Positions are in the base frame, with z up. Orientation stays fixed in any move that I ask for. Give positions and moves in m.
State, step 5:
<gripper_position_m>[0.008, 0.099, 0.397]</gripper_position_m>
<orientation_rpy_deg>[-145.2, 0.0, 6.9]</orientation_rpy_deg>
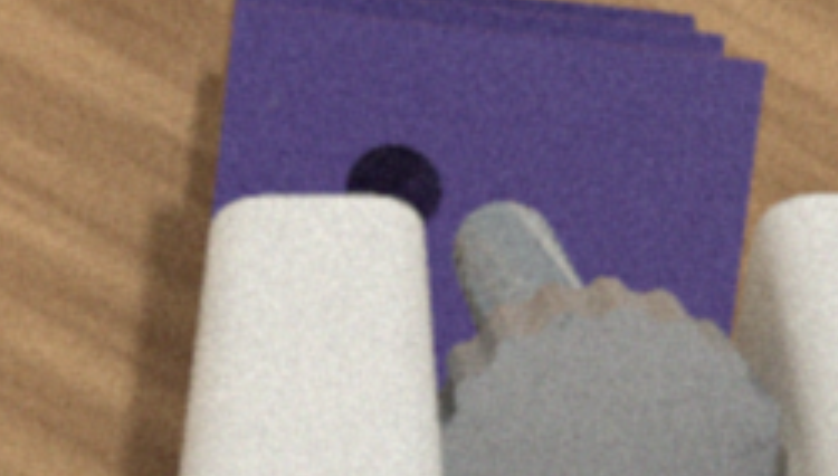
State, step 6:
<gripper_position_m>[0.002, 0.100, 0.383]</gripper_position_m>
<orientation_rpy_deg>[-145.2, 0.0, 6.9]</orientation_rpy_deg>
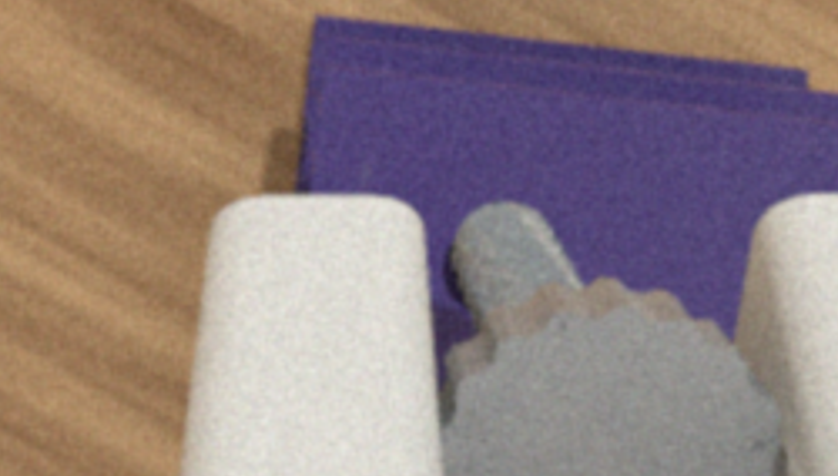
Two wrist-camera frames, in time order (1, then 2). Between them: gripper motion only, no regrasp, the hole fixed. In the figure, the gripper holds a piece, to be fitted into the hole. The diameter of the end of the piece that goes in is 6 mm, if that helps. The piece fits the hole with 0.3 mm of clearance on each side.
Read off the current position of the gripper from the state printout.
[0.002, 0.100, 0.383]

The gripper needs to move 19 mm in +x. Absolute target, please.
[0.021, 0.100, 0.383]

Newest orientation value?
[-145.2, 0.0, 6.9]

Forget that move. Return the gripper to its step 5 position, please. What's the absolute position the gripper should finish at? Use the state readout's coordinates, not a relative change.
[0.008, 0.099, 0.397]
